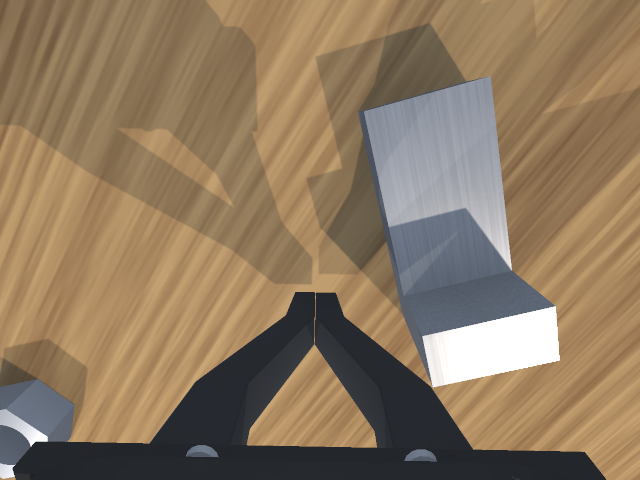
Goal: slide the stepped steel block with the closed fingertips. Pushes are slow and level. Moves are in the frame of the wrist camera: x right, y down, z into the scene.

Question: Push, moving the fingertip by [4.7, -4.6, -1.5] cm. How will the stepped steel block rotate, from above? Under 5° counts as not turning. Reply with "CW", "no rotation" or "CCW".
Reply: CW

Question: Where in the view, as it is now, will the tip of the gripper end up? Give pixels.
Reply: [463, 170]

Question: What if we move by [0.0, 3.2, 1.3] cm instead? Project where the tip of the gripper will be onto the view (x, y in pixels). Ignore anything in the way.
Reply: [315, 380]

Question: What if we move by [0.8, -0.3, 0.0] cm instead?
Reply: [337, 296]
